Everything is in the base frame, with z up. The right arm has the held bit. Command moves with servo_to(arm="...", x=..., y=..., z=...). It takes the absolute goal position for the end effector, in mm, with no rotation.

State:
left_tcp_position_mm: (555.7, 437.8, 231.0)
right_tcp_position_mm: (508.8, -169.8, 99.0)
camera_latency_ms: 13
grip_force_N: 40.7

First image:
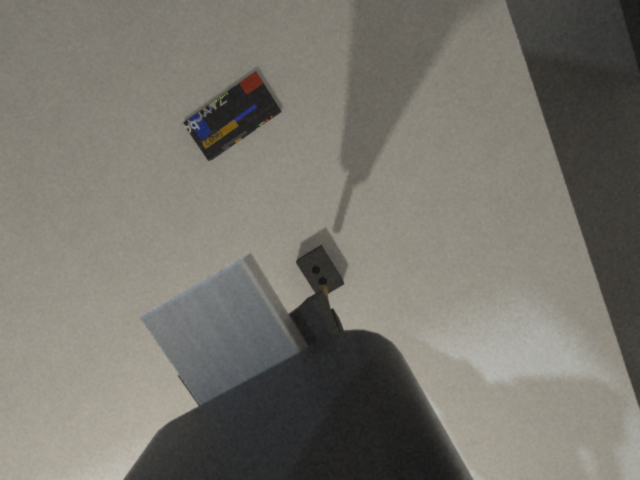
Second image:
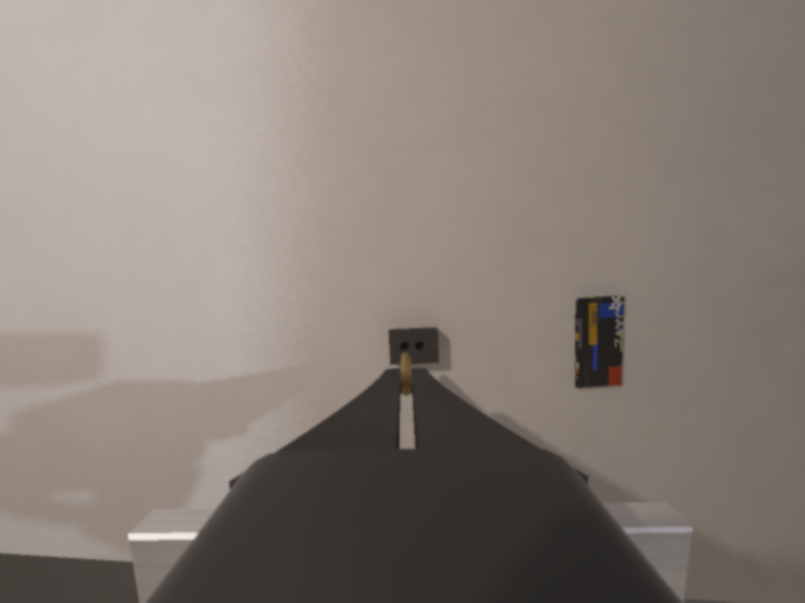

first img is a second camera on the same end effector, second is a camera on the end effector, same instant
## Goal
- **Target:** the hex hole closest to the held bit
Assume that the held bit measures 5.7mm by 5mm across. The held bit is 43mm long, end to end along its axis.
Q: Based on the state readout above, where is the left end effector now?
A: (555.7, 437.8, 231.0)
